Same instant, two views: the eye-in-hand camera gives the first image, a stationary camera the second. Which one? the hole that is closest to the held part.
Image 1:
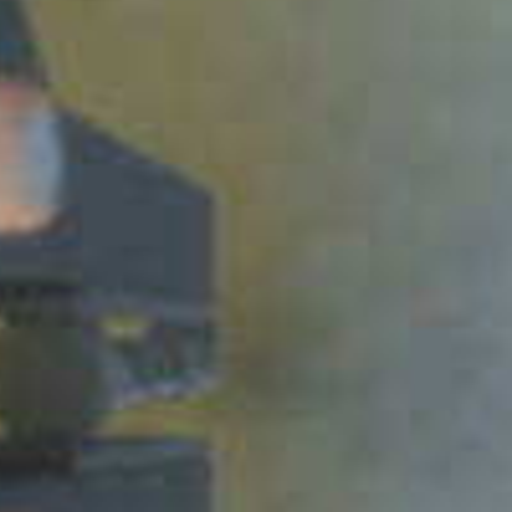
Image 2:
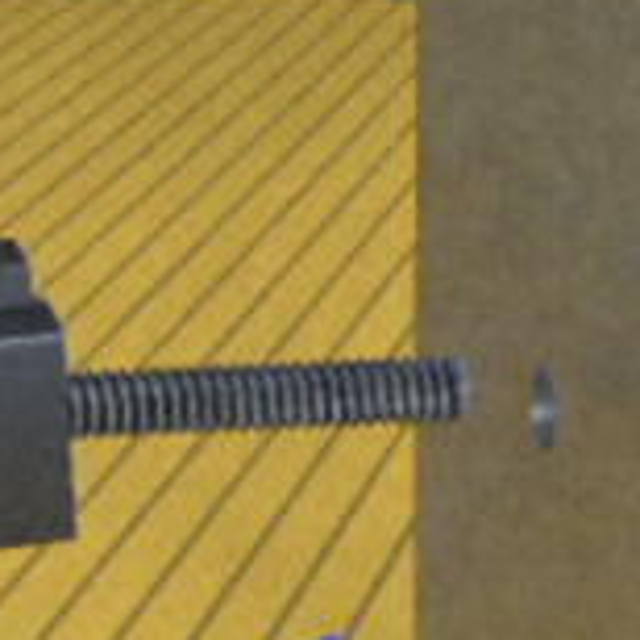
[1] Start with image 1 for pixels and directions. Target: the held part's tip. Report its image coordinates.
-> (188, 365)
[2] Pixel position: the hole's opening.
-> (180, 337)
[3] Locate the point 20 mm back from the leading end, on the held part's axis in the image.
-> (121, 371)
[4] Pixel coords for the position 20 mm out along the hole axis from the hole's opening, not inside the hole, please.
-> (104, 331)
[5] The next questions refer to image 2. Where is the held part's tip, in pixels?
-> (460, 388)
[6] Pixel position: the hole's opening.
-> (543, 407)
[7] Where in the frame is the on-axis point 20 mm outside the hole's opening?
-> (270, 428)
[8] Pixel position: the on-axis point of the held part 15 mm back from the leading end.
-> (252, 397)
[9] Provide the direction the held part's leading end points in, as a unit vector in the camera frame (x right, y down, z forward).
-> [0.95, -0.04, 0.31]
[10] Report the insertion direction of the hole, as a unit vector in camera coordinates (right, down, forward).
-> [0.96, -0.07, 0.27]
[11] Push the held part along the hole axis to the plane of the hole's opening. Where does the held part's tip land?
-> (553, 381)
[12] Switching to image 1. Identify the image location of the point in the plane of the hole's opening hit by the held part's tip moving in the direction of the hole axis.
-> (211, 366)
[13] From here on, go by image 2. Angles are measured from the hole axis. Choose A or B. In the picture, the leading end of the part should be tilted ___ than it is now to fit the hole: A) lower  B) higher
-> B
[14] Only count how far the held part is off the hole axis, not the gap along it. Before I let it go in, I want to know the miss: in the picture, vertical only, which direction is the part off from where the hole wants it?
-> Up
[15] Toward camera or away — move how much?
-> 3 mm away from the camera.
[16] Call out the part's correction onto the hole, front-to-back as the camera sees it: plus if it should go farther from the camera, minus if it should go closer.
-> +3 mm
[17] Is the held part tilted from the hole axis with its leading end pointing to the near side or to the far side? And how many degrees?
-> 2.3° to the far side
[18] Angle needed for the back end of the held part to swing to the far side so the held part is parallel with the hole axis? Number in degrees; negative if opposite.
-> 2.3
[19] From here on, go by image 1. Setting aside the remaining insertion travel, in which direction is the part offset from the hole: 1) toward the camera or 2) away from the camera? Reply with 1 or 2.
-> 1
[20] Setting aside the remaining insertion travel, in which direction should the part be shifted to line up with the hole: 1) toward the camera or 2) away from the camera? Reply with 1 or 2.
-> 2
